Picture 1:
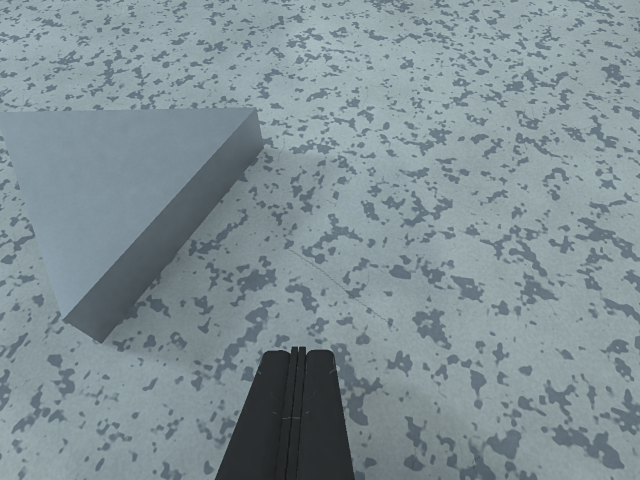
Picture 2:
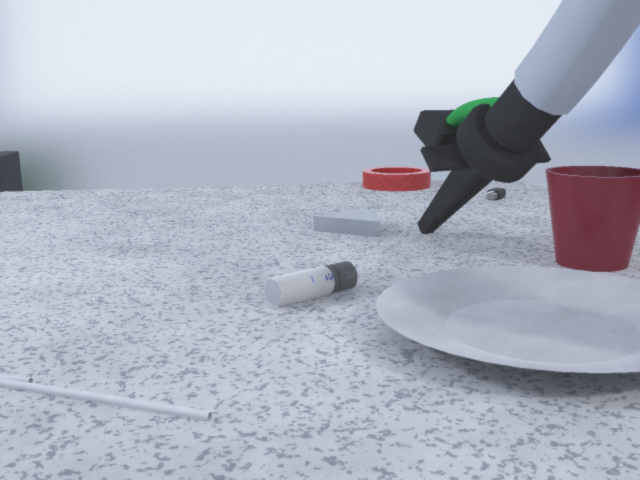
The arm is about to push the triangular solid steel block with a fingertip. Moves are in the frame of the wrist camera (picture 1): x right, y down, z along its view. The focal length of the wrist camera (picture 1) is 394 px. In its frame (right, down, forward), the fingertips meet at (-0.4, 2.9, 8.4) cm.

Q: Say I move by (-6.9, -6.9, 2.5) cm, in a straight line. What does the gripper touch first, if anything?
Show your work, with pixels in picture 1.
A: Path of the gripper's tip: (299, 373) to (55, 94)
Height above the table: 0.6 cm to 2.2 cm
After 4.3 cm, a finger hits the triangular solid steel block at (151, 220).
Answer: The triangular solid steel block
